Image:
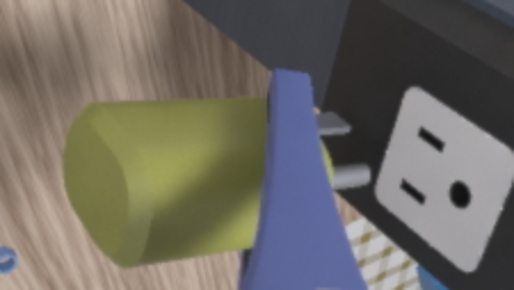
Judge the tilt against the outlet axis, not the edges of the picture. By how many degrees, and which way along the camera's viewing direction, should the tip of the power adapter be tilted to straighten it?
3° toward the camera

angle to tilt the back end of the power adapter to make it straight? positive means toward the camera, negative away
-3°

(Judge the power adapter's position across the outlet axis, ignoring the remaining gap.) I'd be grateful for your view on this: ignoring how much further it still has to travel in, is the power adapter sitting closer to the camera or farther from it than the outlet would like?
farther

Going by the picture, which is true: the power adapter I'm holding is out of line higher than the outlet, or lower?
higher

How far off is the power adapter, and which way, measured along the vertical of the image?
8.7 mm toward the top

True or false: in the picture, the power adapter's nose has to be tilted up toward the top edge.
True

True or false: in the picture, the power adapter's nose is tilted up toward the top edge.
False
